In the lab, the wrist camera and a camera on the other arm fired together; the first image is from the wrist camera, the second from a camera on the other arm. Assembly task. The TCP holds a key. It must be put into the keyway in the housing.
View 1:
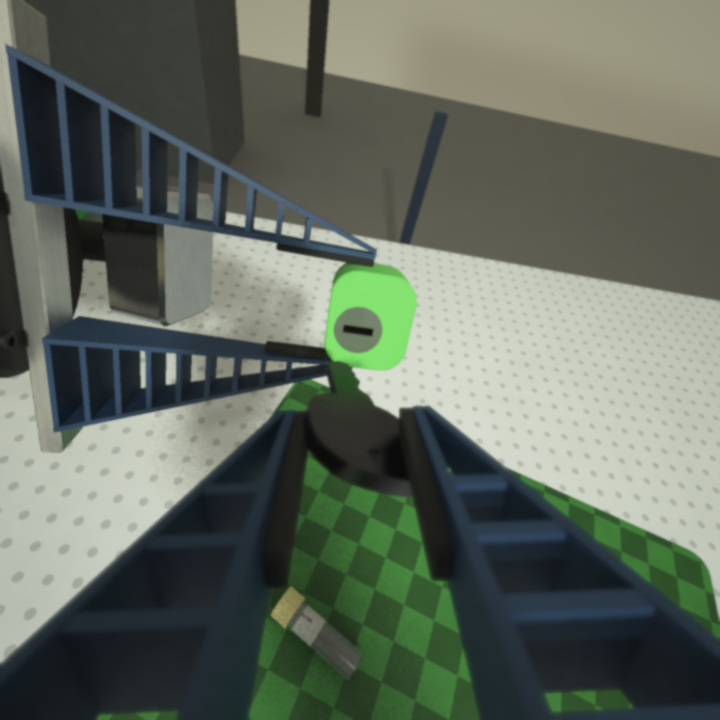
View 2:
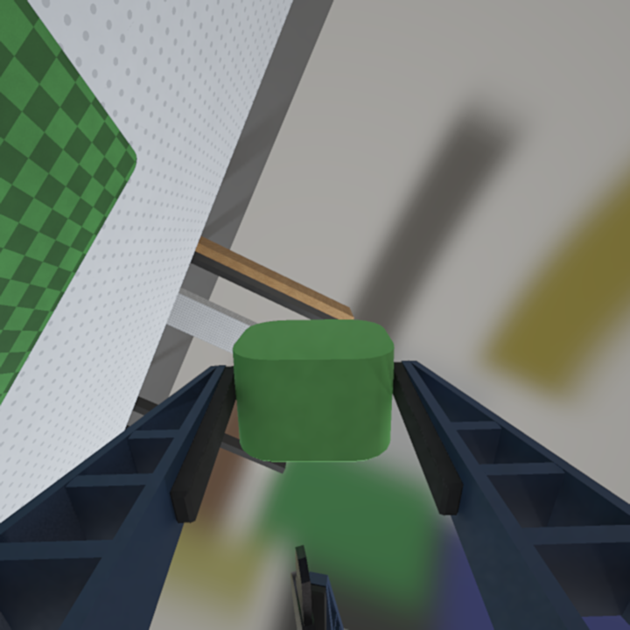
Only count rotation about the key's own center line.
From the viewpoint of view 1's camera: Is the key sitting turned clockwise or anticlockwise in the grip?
clockwise
